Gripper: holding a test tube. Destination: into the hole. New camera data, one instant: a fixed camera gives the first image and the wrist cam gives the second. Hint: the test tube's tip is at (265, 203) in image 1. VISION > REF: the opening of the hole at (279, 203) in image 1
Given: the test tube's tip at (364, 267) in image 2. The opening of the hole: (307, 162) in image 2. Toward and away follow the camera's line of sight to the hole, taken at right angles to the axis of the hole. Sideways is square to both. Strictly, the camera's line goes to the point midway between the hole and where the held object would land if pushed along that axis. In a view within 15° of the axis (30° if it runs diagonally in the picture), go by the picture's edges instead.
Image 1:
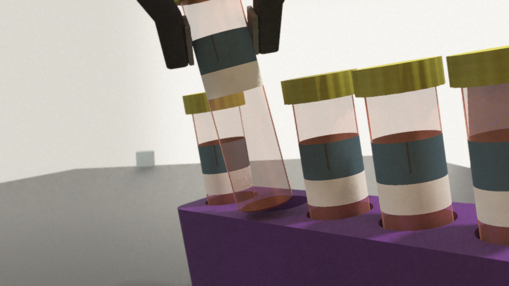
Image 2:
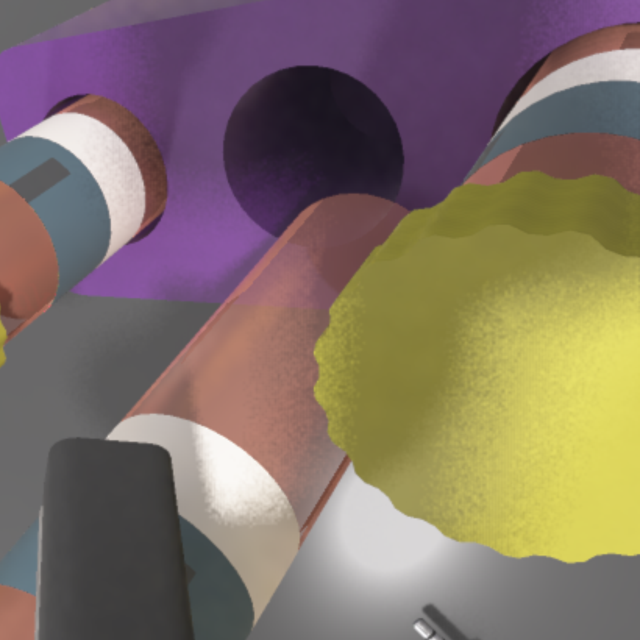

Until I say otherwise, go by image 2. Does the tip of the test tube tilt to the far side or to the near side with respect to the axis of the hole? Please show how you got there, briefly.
Tip at (364, 267)
50 mm back along its center line: (206, 485)
If it were straight, that would be at (217, 463)
The difference has a component of 24.8 px to the far side
At about 5.5 px/mm, that's 24.8 / 5.5 = 4.5 mm
Its rear end leans asin(4.5 / 50) = 5° that way, so its tip points to the near side
Final answer: near side
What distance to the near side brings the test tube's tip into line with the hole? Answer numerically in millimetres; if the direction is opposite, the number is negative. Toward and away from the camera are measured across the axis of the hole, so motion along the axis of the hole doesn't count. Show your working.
Image 2: tip at (364, 267), hole at (307, 162)
Image 1: tip at (265, 203), hole at (279, 203)
Let g be the gap along the axis, d the offset away from image 2's camera, and s the offset to the right in image 2
s ≈ 17.2 mm
In image 2 it looks 4.6 mm out along the axis: 0.5 g + 0.86 d - 0.11 s = 4.6
In image 1 it looks 1.0 mm out along the axis: 0.97 g + 0.02 d - 0.22 s = 1.0
Solving: g = 4.8 mm, d = 4.7 mm
Final answer: 4.7
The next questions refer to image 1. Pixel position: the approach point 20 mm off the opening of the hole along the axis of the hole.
(272, 163)
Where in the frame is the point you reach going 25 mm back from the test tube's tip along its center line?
(251, 151)
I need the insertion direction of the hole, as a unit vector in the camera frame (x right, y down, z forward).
[0.17, 0.98, 0.11]
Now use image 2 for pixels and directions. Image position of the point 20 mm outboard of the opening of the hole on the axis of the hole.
(252, 216)
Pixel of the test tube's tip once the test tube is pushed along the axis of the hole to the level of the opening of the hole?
(374, 253)
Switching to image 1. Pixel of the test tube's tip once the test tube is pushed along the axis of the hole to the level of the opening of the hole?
(267, 213)
